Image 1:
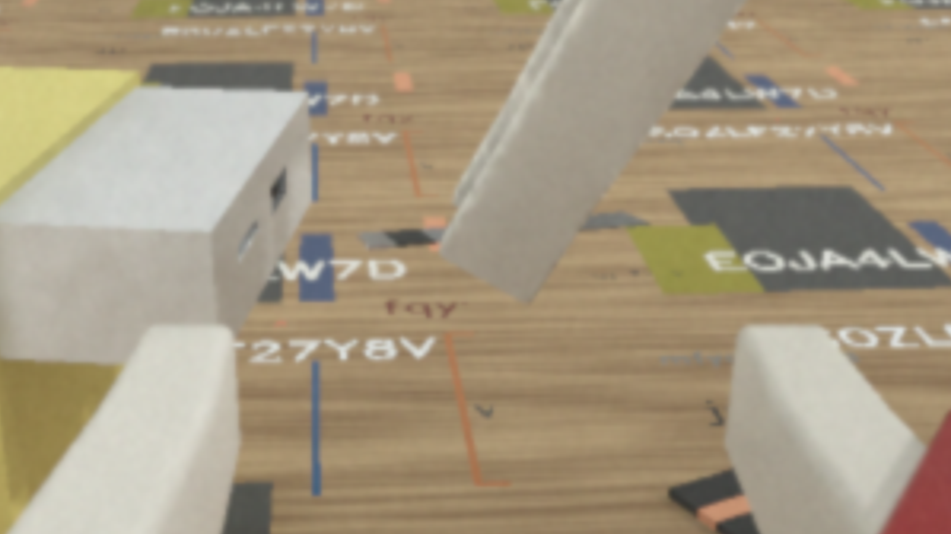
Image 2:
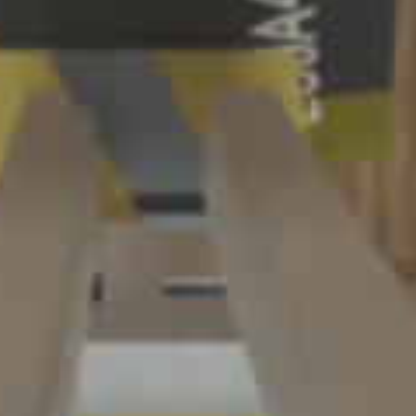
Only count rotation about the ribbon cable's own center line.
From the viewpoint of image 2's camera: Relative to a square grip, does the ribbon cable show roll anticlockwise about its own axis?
no
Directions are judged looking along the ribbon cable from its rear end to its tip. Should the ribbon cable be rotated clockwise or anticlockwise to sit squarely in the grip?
anticlockwise
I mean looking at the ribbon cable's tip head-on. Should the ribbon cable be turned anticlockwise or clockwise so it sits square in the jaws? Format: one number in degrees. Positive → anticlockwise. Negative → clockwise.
-10.5
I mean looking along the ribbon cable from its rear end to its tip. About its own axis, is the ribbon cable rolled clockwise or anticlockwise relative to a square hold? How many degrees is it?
clockwise, 10.5 degrees
